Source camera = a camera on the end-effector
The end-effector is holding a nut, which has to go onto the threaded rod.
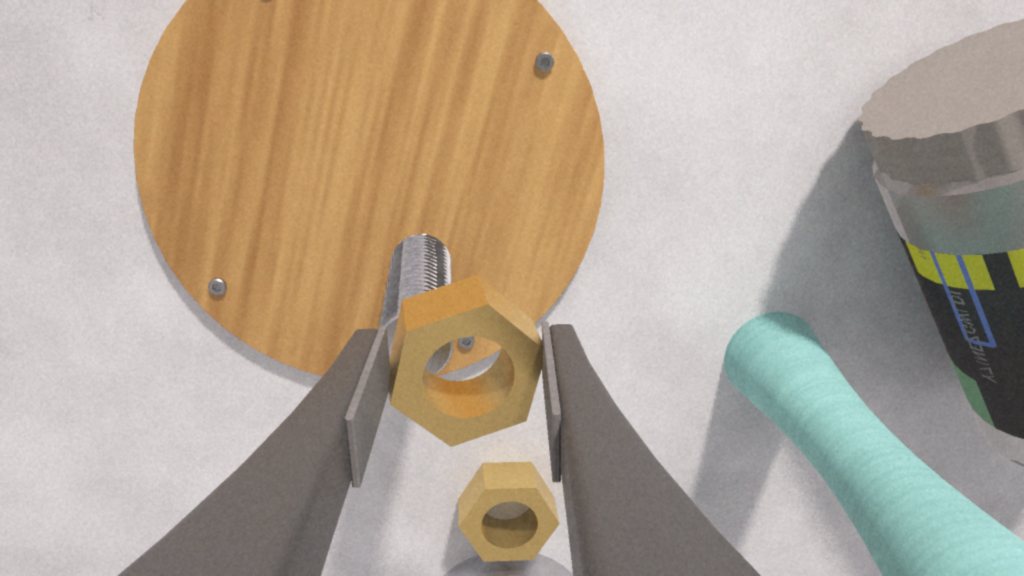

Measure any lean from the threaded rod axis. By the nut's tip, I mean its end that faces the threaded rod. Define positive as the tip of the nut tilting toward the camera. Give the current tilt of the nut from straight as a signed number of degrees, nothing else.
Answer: 2
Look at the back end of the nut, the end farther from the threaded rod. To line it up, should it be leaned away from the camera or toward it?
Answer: Toward it
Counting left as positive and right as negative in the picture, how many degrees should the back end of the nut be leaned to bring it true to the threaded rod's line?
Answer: 6°
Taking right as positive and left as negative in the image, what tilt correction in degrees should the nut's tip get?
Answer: 6°
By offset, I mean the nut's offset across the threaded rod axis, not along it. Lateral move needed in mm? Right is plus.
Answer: -8.9 mm
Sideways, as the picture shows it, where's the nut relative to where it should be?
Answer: Too far right
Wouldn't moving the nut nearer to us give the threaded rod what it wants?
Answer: No
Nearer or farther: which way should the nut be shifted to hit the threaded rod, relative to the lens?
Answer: Farther
